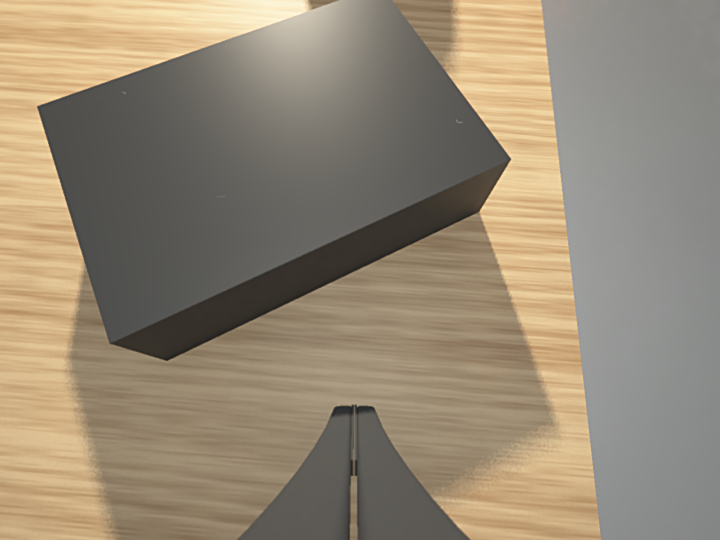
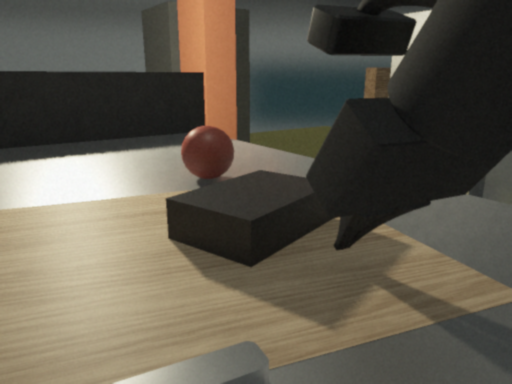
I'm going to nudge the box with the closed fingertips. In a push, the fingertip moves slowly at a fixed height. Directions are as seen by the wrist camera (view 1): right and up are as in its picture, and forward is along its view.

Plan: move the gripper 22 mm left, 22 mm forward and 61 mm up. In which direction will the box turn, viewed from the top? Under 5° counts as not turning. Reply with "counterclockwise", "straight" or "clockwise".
straight

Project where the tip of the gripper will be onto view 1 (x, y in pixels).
(297, 231)

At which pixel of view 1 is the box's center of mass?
(279, 164)

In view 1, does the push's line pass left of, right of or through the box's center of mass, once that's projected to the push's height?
Through it

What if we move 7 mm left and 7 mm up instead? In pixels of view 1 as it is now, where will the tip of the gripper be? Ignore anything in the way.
(333, 391)

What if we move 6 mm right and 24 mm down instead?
(371, 485)
